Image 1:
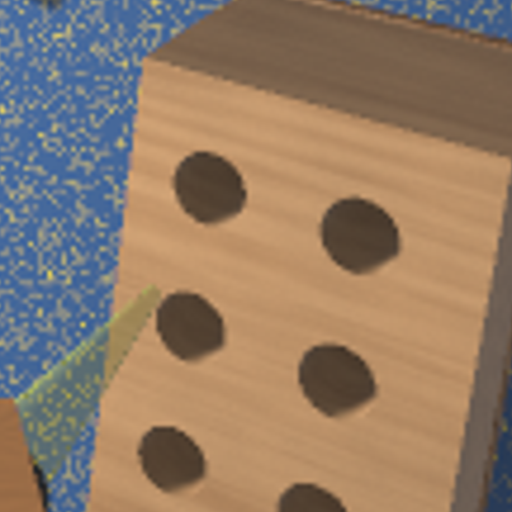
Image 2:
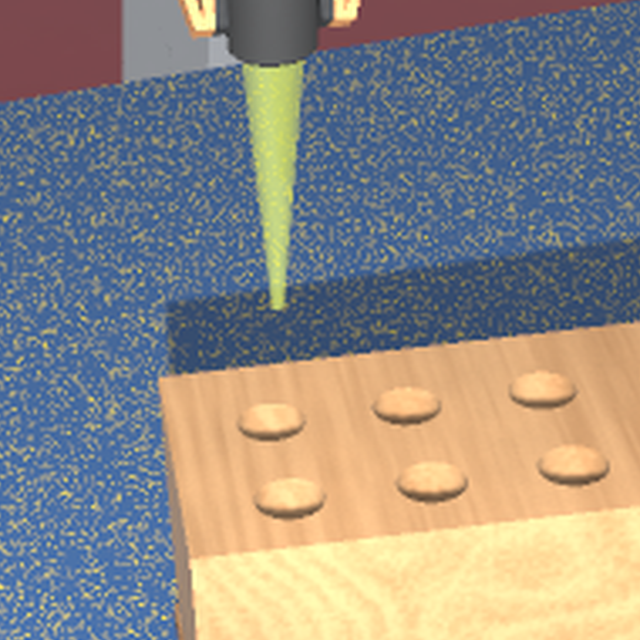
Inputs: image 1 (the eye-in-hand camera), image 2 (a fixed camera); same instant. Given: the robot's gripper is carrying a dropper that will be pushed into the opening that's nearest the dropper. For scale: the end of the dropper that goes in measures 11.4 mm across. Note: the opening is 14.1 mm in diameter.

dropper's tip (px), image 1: (155, 291)
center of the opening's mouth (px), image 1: (209, 189)
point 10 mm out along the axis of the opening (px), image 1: (189, 208)
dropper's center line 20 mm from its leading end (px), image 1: (102, 354)
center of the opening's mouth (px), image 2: (289, 499)
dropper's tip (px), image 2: (277, 306)
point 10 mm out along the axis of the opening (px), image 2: (287, 456)
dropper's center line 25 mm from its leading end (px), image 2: (275, 187)
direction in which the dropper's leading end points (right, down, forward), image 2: [0.05, 0.83, 0.56]
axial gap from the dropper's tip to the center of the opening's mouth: 0.0401 m
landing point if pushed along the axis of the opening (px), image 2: (287, 481)
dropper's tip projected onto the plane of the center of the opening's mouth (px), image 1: (240, 201)
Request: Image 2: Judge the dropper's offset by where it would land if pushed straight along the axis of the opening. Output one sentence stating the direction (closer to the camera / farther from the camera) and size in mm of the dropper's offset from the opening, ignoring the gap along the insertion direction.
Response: The dropper is 6.2 mm farther from the camera.
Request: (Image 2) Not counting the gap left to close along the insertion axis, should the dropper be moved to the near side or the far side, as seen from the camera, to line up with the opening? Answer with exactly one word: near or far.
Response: near
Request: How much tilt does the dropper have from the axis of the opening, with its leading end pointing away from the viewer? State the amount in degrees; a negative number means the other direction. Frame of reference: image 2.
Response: -1.2
